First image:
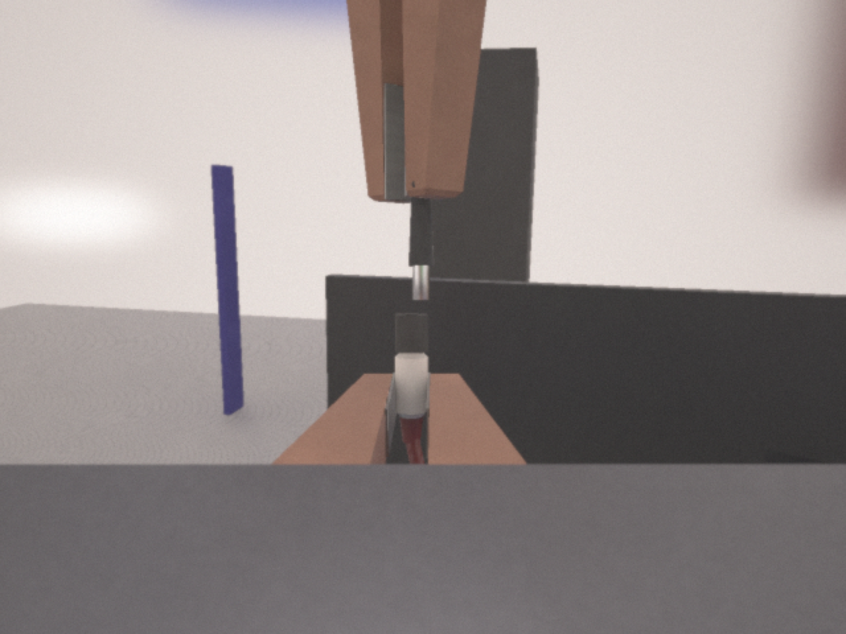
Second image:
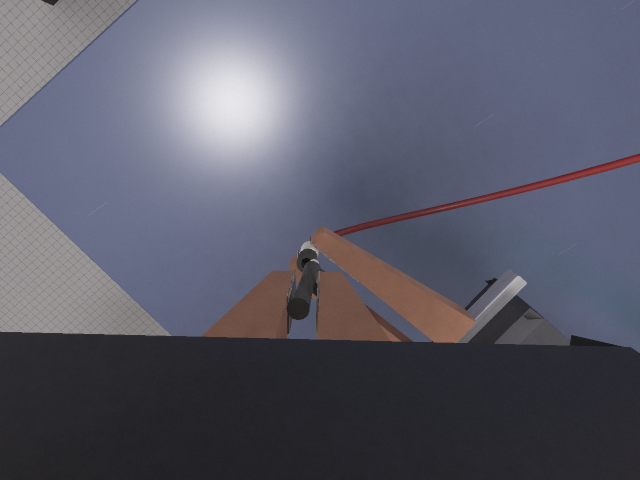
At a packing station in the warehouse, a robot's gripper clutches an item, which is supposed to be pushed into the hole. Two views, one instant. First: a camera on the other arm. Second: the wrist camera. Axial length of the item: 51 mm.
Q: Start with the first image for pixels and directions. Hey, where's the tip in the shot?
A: (421, 299)
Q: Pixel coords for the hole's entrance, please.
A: (411, 314)
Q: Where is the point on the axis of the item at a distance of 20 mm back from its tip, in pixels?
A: (421, 212)
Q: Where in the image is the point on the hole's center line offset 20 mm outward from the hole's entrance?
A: (411, 227)
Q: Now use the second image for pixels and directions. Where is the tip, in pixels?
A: (313, 264)
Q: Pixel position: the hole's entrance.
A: (306, 263)
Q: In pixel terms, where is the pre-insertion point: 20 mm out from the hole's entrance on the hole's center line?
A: (303, 278)
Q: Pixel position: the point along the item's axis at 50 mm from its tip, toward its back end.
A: (298, 308)
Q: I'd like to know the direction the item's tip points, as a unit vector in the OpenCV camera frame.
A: [0.05, -0.18, 0.98]
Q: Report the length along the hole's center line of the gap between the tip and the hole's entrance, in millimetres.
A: 3.4 mm
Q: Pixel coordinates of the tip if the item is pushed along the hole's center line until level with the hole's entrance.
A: (314, 261)
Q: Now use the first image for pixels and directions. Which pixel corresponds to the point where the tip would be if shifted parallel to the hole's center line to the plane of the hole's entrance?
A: (421, 314)
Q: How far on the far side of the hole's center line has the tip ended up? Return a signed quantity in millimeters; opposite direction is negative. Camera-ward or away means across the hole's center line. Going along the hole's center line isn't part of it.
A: -1.8
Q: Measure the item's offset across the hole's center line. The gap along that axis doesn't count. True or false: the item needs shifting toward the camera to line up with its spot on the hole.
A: False
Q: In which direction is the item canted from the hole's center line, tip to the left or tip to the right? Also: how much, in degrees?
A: 0 deg
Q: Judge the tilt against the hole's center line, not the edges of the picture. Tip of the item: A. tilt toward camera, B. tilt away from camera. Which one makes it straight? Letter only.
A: B
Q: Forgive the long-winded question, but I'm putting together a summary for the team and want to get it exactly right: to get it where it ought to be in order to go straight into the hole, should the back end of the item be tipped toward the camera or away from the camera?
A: Toward
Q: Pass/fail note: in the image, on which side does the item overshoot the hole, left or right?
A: Right
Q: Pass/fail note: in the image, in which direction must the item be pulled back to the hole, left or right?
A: Left
